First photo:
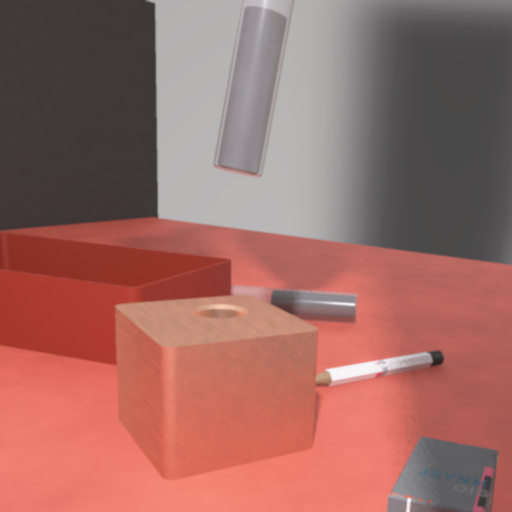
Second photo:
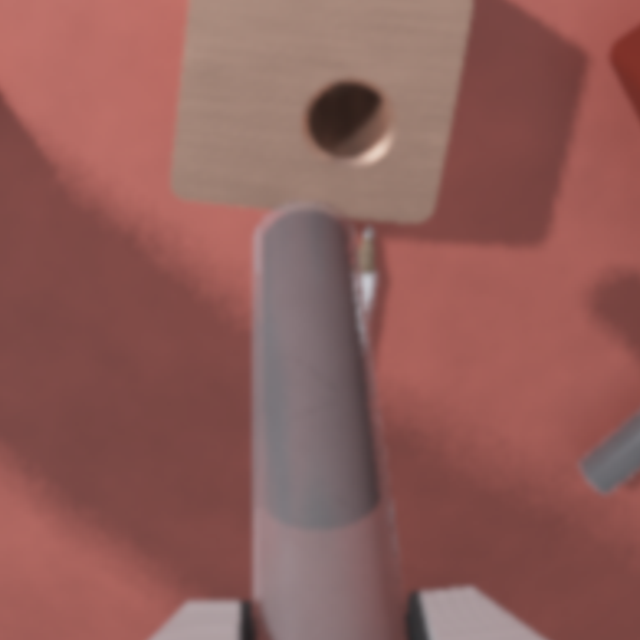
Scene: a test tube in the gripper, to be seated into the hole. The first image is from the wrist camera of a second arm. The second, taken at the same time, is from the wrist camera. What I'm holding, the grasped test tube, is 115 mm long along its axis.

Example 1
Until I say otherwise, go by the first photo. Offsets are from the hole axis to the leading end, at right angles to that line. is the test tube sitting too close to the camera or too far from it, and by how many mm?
too close to the camera, 12.8 mm

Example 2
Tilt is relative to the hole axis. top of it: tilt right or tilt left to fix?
left

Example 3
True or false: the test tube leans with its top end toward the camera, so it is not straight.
False

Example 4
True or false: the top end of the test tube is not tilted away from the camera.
False

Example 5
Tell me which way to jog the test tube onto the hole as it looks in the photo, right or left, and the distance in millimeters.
Left, 6.7 millimeters
